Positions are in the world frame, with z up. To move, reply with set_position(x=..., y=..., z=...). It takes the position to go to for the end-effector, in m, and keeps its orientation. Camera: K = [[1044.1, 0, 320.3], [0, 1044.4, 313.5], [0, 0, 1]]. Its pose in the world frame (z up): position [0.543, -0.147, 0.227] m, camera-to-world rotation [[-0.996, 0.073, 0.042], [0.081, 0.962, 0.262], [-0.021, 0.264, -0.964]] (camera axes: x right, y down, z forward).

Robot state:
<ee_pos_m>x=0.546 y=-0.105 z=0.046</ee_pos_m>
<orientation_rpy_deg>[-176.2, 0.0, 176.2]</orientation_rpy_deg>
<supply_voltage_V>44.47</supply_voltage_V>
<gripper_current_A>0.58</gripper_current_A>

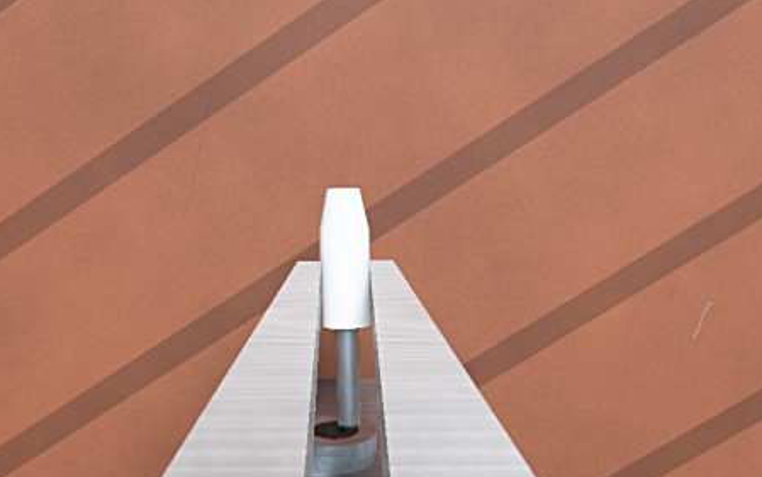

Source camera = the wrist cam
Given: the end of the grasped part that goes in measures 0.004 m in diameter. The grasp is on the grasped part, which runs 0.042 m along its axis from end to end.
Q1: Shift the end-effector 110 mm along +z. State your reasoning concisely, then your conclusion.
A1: Now at x=0.546 y=-0.105 z=0.046
Move by x=0.000 y=0.000 z=0.110
x: 0.546 + 0.000 = 0.546
y: -0.105 + 0.000 = -0.105
z: 0.046 + 0.110 = 0.156
=> set_position(x=0.546, y=-0.105, z=0.156)
